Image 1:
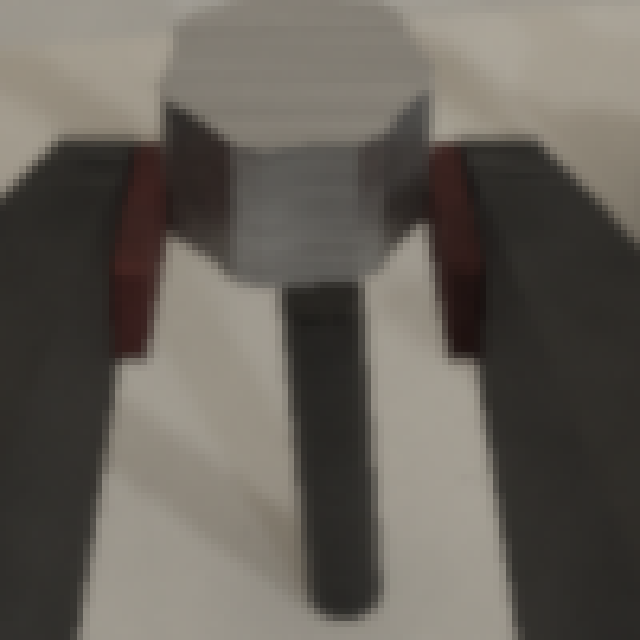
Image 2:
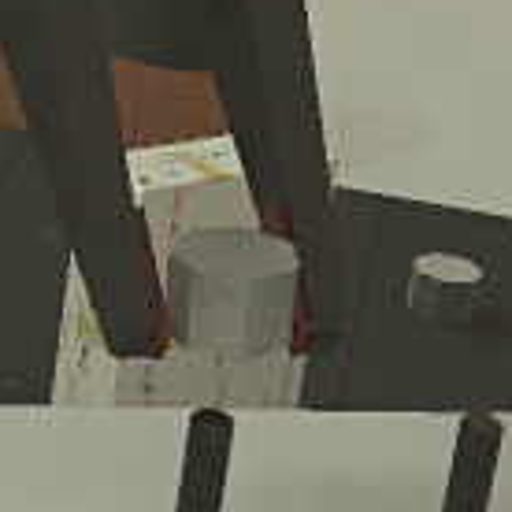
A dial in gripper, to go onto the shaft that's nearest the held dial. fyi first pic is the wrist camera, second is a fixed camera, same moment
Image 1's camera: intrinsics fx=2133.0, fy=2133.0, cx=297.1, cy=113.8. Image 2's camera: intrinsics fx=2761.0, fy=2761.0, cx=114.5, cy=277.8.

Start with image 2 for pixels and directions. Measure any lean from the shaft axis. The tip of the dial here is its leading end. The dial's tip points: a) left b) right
b
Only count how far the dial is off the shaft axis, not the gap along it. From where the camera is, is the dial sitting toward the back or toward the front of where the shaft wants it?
back
